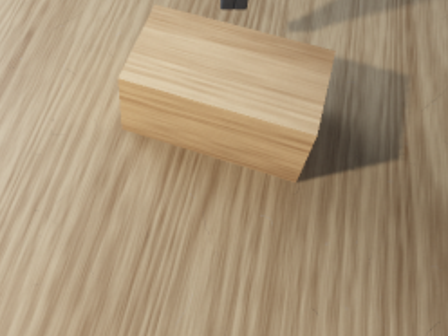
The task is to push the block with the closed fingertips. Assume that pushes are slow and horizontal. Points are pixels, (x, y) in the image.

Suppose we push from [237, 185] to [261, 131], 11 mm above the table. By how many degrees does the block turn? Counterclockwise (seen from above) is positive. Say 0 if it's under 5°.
22
